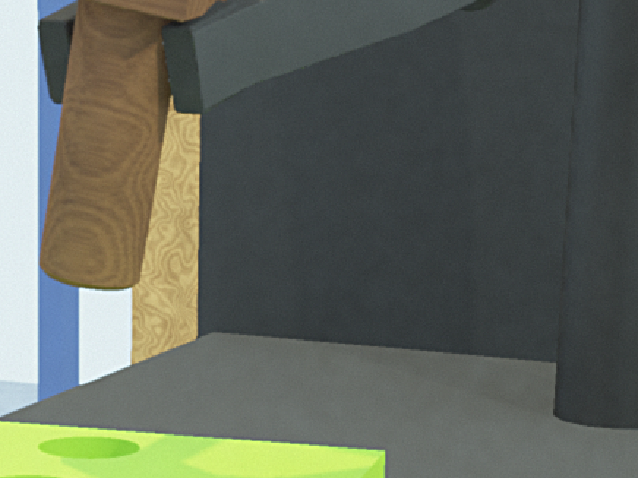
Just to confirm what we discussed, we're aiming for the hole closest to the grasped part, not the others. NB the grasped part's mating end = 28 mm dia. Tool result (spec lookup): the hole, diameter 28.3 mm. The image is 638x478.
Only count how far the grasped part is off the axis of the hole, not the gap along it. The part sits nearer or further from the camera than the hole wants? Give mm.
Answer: Further, 3 mm.
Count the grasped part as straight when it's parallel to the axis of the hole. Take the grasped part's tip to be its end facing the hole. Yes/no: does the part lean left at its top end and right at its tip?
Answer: no
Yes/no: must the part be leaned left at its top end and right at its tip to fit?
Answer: yes
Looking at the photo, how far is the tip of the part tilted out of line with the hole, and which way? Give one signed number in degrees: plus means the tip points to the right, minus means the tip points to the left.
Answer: -9°
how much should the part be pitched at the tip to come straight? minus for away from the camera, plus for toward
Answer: +6°
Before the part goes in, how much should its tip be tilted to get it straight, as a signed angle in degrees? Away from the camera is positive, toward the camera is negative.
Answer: -6°
